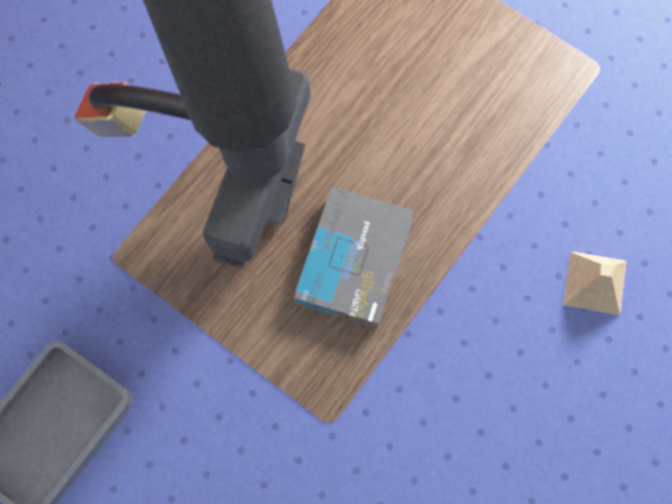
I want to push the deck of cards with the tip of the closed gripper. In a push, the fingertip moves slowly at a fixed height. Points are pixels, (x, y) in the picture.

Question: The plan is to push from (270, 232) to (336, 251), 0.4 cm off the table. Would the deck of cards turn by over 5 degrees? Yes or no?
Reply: No
